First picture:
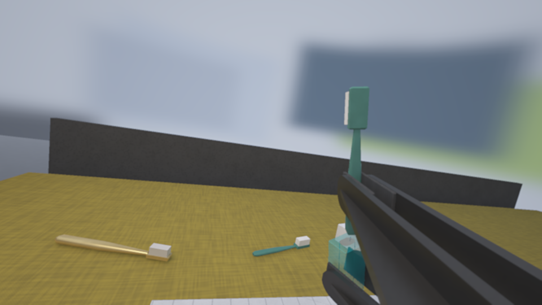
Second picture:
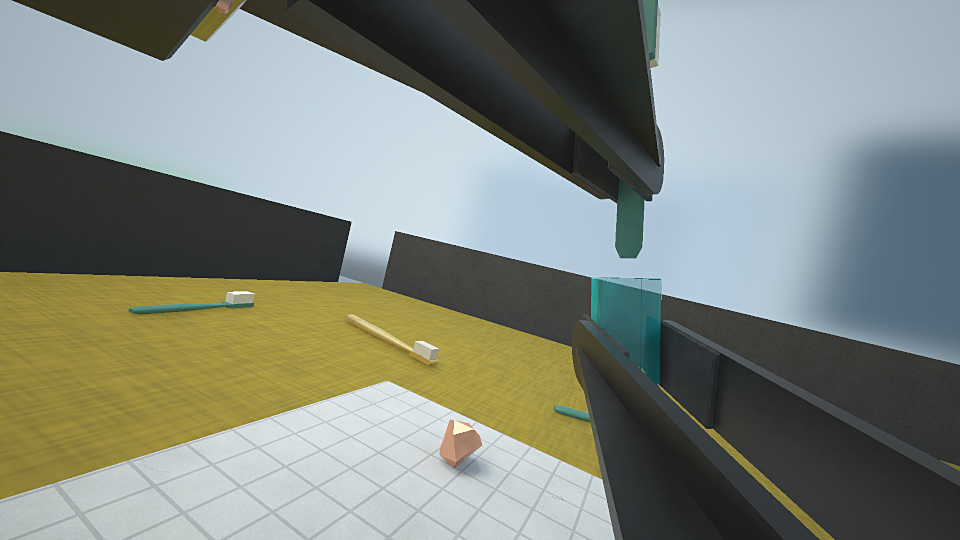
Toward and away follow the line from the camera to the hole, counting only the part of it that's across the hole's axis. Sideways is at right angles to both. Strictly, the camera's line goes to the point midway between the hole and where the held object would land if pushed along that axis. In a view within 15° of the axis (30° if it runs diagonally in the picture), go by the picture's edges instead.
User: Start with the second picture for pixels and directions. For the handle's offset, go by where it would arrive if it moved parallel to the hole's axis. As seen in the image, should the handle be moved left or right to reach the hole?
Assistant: Left
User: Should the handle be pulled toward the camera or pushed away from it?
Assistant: pushed
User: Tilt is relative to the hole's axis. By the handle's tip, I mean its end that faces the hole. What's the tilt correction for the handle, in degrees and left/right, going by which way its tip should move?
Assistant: 2° right
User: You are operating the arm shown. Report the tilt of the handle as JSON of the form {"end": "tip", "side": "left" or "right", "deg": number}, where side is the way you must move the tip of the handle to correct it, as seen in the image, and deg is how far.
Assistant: {"end": "tip", "side": "right", "deg": 2}
